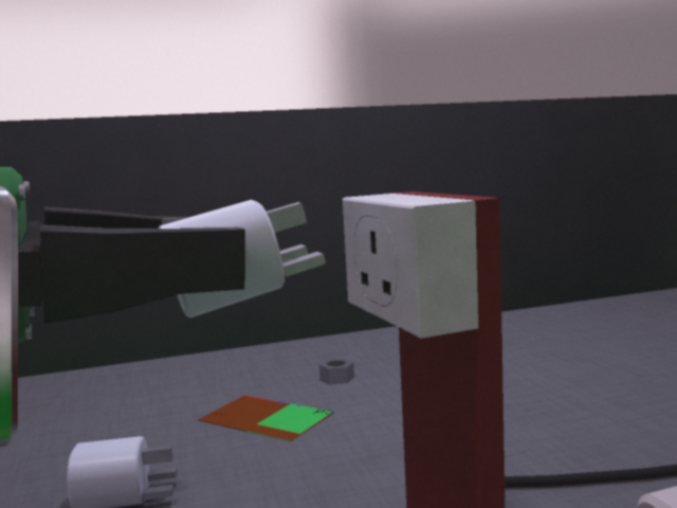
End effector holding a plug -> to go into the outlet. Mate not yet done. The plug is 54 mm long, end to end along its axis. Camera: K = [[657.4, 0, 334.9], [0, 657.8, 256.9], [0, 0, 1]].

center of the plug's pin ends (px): (307, 230)
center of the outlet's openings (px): (374, 260)
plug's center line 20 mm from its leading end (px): (259, 245)
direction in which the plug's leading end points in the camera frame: [0.91, -0.30, 0.28]
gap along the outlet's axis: 28.1 mm
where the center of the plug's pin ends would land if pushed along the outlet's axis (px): (373, 223)

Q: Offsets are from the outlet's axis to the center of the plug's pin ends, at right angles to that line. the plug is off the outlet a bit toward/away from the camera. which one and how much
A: toward, 3.0 mm

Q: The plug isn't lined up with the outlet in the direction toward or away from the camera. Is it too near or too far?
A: Too near

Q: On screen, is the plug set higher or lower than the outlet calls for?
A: higher

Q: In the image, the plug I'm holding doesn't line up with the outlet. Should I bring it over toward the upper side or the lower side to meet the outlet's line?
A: lower

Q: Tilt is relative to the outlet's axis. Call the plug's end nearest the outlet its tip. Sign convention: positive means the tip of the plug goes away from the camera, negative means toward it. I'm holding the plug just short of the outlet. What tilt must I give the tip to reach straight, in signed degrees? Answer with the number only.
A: 4

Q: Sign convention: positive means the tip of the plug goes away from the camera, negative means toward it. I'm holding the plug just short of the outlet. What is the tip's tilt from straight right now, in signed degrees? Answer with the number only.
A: -4
